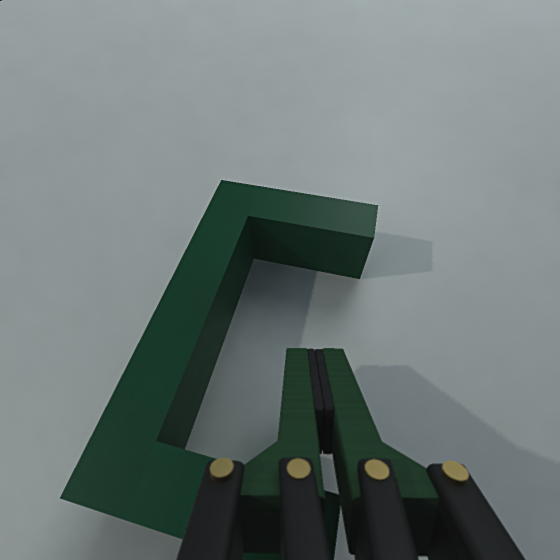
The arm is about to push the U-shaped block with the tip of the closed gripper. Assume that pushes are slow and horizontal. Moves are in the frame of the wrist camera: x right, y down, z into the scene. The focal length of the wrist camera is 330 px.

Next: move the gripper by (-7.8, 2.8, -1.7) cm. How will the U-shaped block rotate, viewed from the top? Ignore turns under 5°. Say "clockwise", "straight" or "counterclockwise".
clockwise

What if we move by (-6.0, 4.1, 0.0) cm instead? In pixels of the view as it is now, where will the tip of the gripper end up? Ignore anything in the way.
(146, 481)

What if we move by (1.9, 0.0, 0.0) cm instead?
(367, 367)
